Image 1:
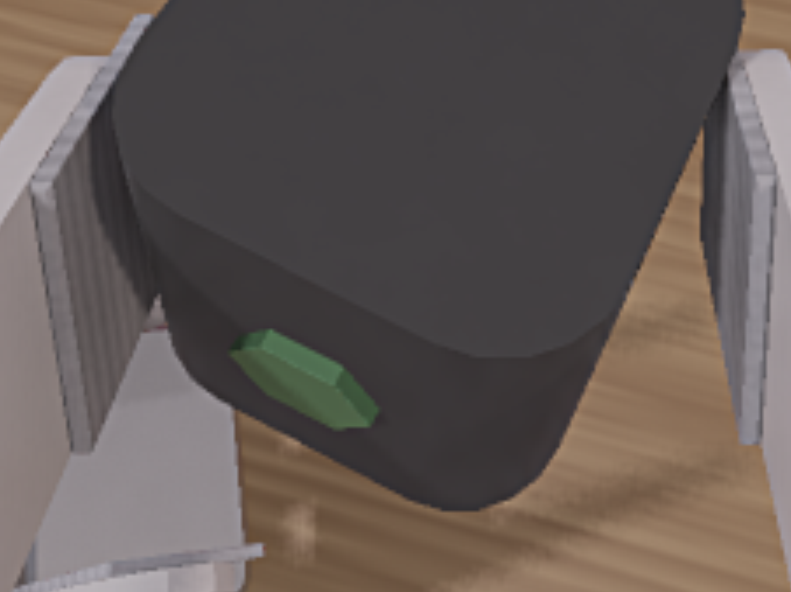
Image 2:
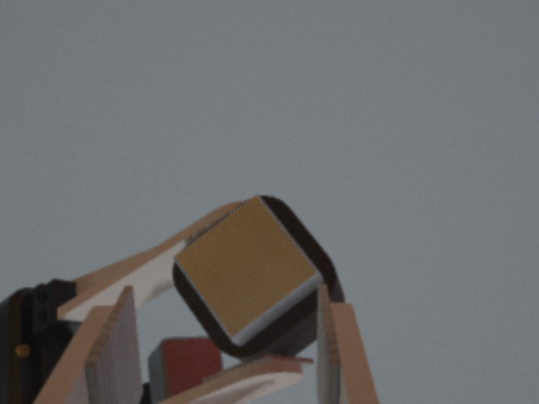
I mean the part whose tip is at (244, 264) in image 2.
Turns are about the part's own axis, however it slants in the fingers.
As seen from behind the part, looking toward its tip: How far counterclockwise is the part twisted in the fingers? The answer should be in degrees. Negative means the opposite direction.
-25
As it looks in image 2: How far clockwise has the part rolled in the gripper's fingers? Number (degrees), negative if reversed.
-25
